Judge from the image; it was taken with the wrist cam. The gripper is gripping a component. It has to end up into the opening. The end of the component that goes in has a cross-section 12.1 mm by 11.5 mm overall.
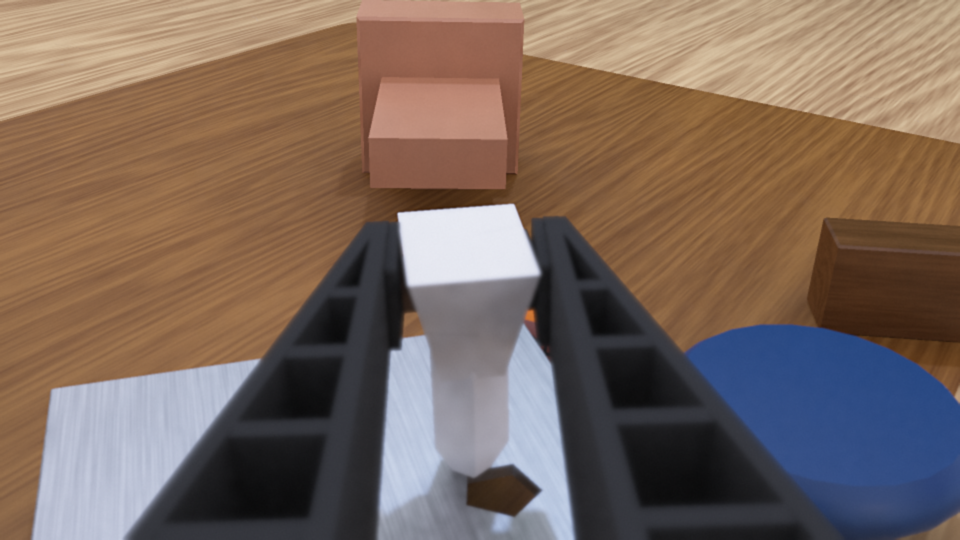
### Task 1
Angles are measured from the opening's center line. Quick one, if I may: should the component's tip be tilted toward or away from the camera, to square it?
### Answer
Toward
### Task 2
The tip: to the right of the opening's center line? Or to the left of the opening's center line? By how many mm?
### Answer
Left, 5.0 mm
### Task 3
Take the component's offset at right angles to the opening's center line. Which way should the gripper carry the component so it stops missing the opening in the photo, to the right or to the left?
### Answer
It should carry it to the right.
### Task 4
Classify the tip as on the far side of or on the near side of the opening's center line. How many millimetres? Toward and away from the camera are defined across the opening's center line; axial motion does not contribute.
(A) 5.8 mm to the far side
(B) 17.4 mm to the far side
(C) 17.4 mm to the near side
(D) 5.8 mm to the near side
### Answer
A
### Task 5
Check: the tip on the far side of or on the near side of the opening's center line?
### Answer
Far side
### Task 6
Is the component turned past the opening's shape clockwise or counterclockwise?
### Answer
clockwise
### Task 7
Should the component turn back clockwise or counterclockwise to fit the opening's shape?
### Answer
counterclockwise
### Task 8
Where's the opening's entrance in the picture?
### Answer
(500, 489)
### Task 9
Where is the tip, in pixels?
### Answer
(471, 463)
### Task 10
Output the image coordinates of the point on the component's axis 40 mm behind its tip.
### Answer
(465, 255)
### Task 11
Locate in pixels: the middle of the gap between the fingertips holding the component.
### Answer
(467, 257)
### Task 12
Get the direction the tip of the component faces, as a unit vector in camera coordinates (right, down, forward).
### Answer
[0.02, 0.86, 0.50]
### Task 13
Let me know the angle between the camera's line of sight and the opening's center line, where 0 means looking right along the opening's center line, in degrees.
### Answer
49 deg
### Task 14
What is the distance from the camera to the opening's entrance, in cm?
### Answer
16.1 cm
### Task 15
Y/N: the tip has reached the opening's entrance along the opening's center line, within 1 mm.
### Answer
Yes
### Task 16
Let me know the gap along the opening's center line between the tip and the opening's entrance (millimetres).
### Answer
0.3 mm
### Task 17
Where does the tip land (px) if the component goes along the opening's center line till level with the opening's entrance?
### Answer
(471, 465)
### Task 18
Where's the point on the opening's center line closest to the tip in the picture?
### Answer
(500, 487)
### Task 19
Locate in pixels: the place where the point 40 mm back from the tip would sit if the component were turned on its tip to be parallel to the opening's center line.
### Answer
(476, 250)
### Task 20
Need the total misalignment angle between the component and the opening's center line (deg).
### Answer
3 deg
